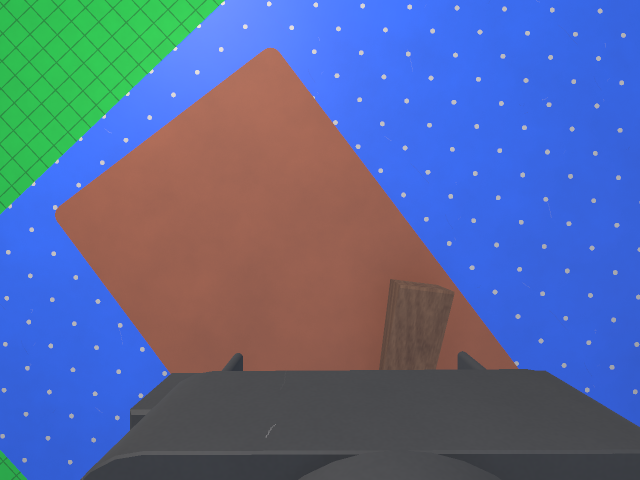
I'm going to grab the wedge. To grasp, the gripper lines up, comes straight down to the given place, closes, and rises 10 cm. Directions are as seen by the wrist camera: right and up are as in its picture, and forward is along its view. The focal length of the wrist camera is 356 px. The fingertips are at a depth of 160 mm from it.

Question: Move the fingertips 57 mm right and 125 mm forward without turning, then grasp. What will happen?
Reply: It's held firmly, and lifts cleanly.

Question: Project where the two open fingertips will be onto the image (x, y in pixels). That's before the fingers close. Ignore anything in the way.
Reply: [348, 311] and [468, 310]

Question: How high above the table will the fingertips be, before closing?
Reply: 7 mm
